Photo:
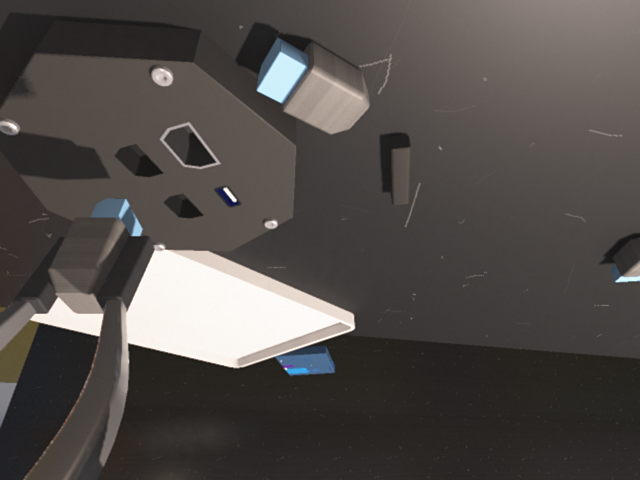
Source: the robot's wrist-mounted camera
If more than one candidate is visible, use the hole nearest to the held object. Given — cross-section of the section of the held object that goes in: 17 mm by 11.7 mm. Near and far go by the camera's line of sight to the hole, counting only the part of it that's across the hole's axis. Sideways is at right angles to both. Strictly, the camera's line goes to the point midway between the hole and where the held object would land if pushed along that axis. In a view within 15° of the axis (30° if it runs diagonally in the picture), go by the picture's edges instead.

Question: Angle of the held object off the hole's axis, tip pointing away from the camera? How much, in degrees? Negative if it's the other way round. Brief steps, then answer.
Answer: If it were straight, the held object would be seen about 57° from end-on
It's seen about 53° from end-on
Its back end leans 57 - 53 = 4° toward the camera, so its tip points away from the camera
So: 4
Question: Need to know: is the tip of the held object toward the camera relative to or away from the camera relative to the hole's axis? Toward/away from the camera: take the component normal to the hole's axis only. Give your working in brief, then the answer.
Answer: Tip at (119, 214), hole at (137, 162)
Gap along the axis ≈ 23.5 mm
Pushed straight in, it lands at (133, 167)
Its miss has a component of 5.9 px away from the camera
Scale that way ≈ 1.58 px/mm
Offset = 5.9 / 1.58 = 3.7 mm
So: away
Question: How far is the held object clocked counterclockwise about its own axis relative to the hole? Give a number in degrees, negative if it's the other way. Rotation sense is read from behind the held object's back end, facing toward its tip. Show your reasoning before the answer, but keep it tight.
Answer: Across its tip, its midline runs from (103, 214) to (134, 214)
Matched to the hole, that would run from (106, 217) to (132, 211)
So it's rolled about 17° clockwise
So: -17
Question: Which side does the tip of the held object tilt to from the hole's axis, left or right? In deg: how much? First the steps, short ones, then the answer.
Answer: Tip at (119, 214)
30 mm back along its center line: (90, 282)
If it were straight, that would be at (96, 286)
The difference has a component of 7.5 px left
At about 3.39 px/mm, that's 7.5 / 3.39 = 2.2 mm
Its back end leans asin(2.2 / 30) = 4° that way, so its tip points right
So: right, 4°
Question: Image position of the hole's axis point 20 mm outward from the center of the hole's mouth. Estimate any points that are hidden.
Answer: (125, 202)
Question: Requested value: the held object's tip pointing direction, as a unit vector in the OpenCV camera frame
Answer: [0.01, -0.78, 0.62]
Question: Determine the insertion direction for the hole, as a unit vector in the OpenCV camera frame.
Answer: [-0.02, -0.84, 0.54]
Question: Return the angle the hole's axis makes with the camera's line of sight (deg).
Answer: 50°
